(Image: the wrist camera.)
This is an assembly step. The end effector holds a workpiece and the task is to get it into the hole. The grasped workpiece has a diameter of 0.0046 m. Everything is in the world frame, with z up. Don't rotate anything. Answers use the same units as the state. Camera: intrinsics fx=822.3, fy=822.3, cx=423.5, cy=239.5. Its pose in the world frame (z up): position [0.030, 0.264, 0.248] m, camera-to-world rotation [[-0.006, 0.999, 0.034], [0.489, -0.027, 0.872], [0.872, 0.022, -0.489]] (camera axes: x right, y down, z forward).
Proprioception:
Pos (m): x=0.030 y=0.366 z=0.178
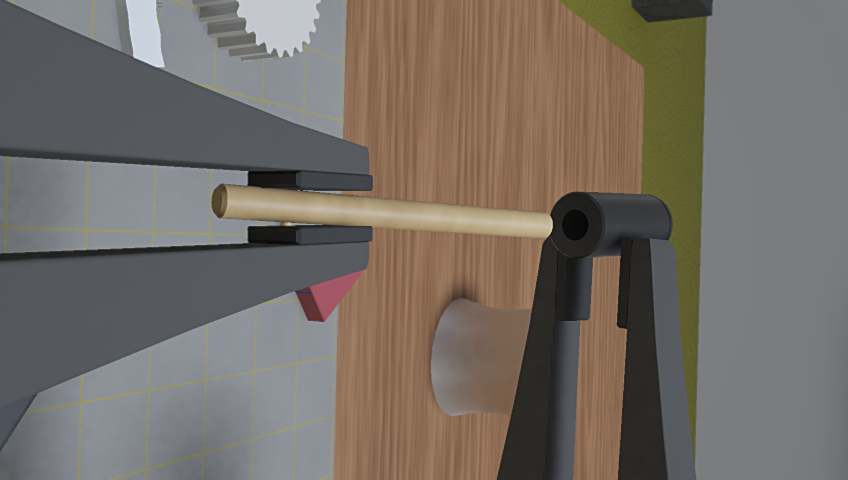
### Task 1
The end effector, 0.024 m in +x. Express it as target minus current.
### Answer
x=0.024 y=0.000 z=0.000
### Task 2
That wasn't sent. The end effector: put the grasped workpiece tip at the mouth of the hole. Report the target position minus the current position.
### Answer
x=0.000 y=0.011 z=0.002
